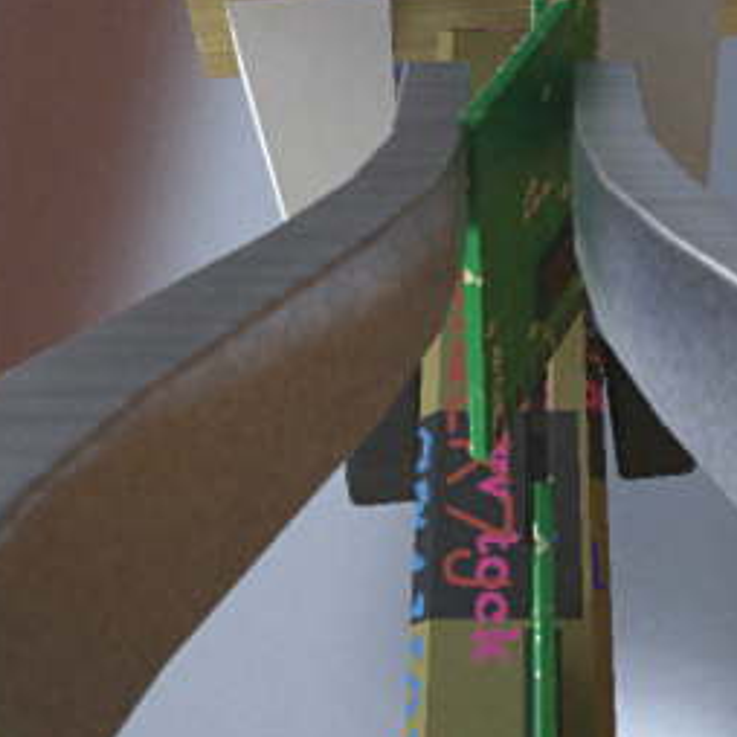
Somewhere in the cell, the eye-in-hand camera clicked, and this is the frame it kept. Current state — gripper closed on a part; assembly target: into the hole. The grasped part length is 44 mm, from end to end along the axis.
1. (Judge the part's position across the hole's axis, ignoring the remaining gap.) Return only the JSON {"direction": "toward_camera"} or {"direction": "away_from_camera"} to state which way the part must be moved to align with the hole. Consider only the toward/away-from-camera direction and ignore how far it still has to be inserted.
{"direction": "away_from_camera"}
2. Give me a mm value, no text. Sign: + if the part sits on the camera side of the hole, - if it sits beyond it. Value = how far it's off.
7.0
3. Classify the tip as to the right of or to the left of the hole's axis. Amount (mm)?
0.6 mm left
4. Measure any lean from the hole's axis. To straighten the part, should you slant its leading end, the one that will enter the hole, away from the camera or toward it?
away
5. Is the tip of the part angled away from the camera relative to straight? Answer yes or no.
no
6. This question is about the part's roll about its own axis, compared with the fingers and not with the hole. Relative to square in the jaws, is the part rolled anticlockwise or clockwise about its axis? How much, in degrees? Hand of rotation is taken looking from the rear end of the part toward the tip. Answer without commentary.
28.5 degrees clockwise
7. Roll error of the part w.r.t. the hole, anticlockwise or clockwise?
Clockwise
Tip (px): [535, 371]
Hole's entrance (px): [539, 436]
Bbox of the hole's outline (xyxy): [530, 342, 549, 538]
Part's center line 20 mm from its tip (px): [534, 232]
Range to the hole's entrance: 19.8 cm
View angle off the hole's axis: 24.8 degrees
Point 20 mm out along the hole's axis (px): [540, 351]
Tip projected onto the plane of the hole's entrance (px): [533, 497]
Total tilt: 10.3 degrees
